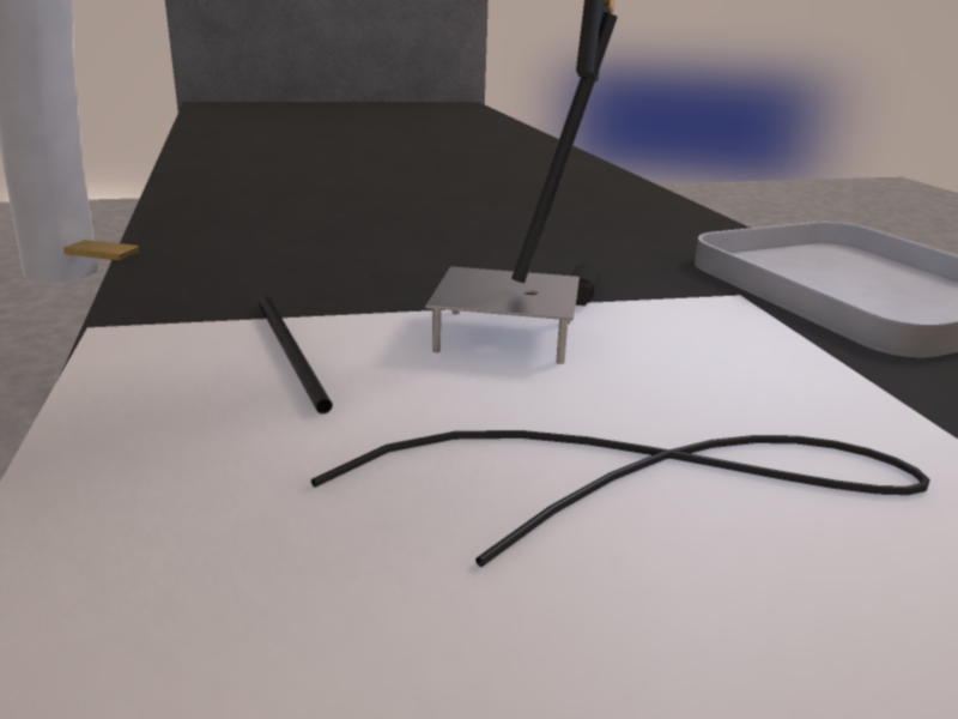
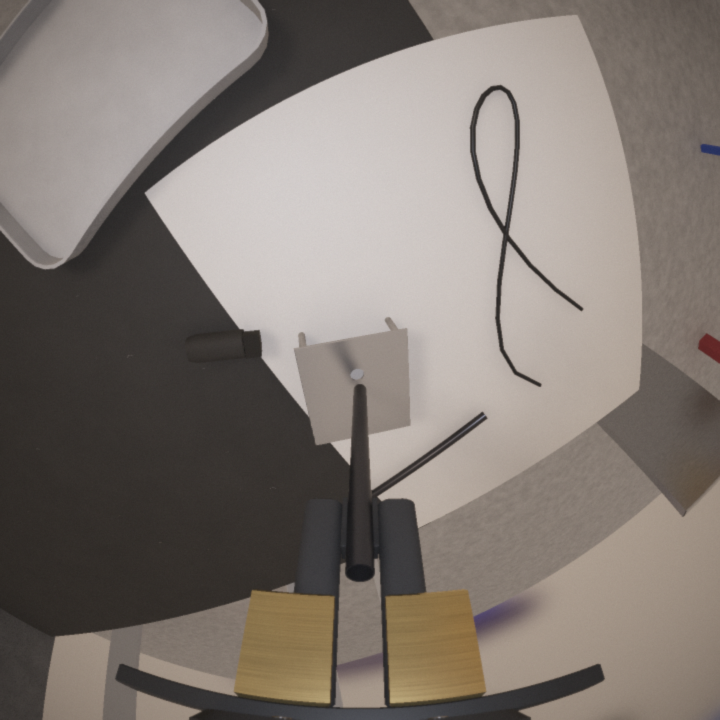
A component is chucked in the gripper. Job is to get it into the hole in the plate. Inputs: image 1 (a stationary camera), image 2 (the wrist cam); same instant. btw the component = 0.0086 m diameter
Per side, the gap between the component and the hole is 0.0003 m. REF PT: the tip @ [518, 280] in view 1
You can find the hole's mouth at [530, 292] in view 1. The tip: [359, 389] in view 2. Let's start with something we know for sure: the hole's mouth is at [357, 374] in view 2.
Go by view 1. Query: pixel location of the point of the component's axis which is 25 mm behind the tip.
[531, 240]

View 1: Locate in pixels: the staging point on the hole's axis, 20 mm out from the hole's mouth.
[532, 260]

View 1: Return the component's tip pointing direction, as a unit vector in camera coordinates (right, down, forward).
[-0.31, 0.91, 0.28]

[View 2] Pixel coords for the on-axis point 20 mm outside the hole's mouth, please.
[363, 391]

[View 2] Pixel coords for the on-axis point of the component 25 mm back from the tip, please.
[359, 404]

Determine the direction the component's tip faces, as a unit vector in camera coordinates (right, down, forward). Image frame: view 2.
[0.00, -0.27, 0.96]

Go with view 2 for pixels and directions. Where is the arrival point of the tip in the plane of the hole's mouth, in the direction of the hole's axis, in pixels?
[358, 384]

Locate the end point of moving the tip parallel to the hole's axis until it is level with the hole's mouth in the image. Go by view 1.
[517, 291]

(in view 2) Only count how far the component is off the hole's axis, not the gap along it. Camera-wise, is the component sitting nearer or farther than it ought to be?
farther

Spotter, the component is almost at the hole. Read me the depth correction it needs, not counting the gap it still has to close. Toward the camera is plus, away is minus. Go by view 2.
+7.6 mm

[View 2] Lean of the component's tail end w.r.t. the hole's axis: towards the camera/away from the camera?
Towards

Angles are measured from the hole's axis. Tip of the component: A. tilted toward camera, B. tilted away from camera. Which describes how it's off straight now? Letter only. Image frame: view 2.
B

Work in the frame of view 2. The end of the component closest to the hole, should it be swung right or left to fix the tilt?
It should be swung left.

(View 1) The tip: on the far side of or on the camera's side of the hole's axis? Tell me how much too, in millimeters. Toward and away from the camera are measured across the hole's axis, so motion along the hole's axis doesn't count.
1.0 mm to the far side

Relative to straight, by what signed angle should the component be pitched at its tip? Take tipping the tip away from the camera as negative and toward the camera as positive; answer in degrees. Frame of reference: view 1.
-8°

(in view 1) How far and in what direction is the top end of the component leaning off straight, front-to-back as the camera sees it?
8° away from the camera

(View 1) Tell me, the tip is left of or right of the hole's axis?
Left

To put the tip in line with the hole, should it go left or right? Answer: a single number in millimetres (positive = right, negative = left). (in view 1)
+7.8
